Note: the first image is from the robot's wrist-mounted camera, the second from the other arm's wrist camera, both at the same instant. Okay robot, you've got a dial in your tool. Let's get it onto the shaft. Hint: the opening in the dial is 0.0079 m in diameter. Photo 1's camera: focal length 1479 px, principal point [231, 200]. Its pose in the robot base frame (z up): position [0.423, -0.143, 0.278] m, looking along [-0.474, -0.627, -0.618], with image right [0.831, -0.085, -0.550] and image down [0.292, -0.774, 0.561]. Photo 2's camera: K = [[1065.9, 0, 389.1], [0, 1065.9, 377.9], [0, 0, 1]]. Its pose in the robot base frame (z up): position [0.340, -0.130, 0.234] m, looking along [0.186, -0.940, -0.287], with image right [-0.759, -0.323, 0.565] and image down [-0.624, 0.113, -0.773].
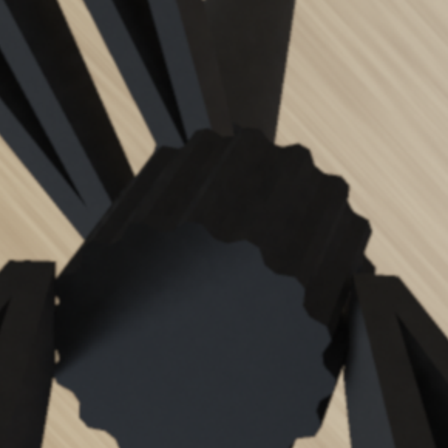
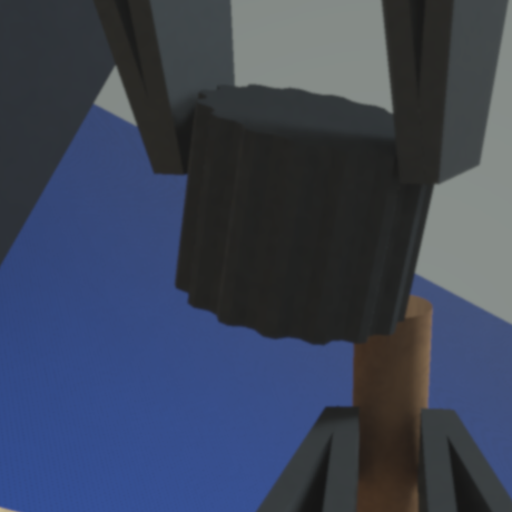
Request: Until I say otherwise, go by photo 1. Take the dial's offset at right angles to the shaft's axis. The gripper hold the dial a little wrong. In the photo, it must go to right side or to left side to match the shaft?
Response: Left side

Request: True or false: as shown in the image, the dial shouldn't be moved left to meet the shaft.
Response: False

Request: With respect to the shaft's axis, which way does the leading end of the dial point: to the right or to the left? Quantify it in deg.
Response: 9.6° right

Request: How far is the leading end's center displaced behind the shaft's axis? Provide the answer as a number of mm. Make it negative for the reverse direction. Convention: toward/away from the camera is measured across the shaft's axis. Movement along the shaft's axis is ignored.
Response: -10

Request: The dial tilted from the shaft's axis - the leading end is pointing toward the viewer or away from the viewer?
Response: Toward

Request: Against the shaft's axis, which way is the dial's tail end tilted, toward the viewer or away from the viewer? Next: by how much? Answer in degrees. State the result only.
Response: 3.0° away
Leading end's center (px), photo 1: [244, 249]
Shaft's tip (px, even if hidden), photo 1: [172, 329]
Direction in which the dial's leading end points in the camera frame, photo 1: [0.25, -0.43, 0.87]
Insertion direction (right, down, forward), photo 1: [0.08, -0.42, 0.90]
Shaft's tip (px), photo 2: [393, 305]
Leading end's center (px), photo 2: [291, 294]
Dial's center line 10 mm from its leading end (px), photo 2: [309, 188]
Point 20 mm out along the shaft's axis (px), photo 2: [400, 93]
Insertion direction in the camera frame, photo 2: [-0.03, 0.92, 0.38]
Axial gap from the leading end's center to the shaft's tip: 3 mm
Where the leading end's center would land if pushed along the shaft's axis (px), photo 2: [291, 322]
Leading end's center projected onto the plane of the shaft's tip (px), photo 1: [246, 234]

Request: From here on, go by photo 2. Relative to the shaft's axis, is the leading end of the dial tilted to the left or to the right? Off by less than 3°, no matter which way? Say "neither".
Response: Left

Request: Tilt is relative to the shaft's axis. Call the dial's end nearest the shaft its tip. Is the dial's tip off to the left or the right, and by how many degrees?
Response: The left, 9.5°
